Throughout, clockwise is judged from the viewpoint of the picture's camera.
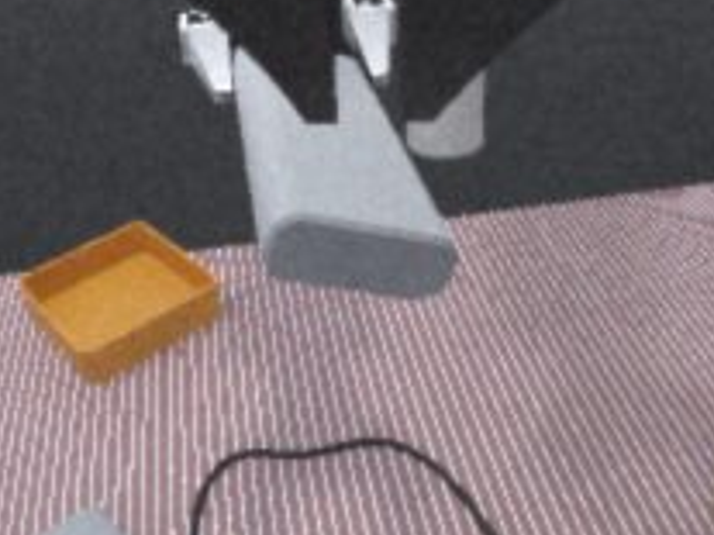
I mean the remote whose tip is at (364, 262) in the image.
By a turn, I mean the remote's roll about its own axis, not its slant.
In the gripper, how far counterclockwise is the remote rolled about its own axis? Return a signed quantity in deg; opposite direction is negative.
-19.8
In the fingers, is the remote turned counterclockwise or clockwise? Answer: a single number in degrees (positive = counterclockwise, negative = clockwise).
-19.8
